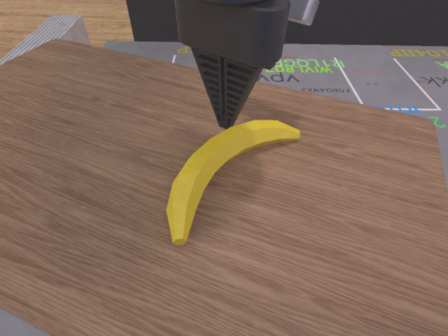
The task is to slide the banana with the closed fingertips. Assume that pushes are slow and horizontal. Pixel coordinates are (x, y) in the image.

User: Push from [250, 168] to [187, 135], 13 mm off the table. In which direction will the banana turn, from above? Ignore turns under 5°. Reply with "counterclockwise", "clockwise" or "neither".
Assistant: counterclockwise
